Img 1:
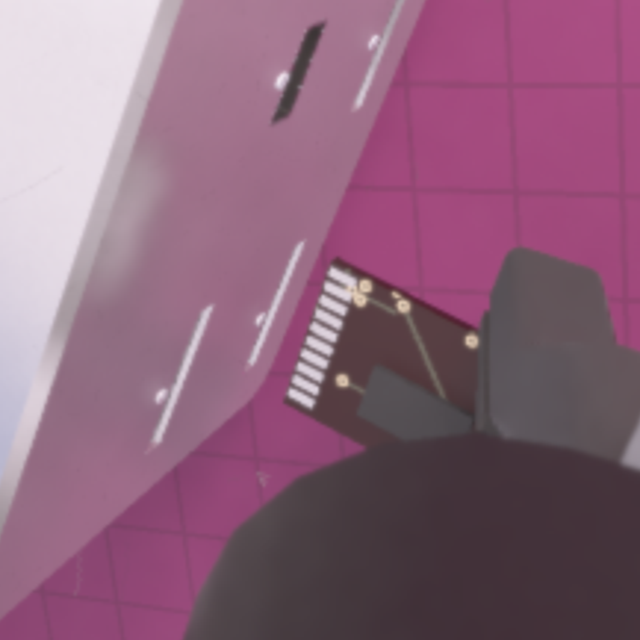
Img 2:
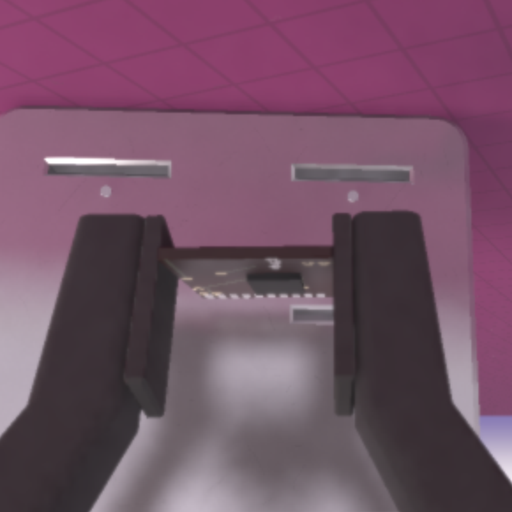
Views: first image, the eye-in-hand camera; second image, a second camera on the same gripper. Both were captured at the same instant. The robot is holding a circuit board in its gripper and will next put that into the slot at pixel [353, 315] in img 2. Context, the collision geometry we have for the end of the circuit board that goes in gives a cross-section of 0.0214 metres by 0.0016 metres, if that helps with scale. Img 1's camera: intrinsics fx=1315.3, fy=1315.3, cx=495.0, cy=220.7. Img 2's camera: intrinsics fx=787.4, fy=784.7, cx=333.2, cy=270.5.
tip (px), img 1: (308, 330)
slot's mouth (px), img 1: (178, 380)
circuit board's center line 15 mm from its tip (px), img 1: (413, 385)
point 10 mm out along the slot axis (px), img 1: (244, 419)
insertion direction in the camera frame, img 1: [-0.87, -0.48, 0.13]
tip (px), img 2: (268, 293)
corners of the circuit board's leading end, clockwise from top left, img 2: (203, 288), (333, 287), (333, 297), (203, 298)
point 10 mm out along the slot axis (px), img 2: (359, 305)
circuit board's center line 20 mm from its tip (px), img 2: (256, 272)
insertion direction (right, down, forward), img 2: [-0.07, 0.21, 0.97]
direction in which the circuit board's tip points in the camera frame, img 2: [0.00, 0.17, 0.98]
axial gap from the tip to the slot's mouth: 13 mm
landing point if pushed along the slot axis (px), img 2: (269, 306)
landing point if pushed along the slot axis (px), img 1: (221, 280)
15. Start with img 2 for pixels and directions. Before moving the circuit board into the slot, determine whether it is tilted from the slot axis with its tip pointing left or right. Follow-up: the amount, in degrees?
3.9° right
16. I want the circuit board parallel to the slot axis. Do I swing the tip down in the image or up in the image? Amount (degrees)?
2.4° down
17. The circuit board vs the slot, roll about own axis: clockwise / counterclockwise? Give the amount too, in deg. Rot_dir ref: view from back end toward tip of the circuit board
0.6° counterclockwise
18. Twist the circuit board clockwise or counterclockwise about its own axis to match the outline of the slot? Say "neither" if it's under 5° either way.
neither
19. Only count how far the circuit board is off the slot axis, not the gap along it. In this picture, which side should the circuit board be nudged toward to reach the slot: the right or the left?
It should be nudged toward the right.
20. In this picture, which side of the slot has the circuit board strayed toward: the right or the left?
It has strayed toward the left.
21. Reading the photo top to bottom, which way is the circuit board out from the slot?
Toward the top
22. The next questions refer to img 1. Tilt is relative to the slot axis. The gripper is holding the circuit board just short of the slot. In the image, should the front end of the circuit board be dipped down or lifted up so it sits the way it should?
up
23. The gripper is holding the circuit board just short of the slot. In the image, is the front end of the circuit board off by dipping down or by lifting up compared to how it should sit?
down
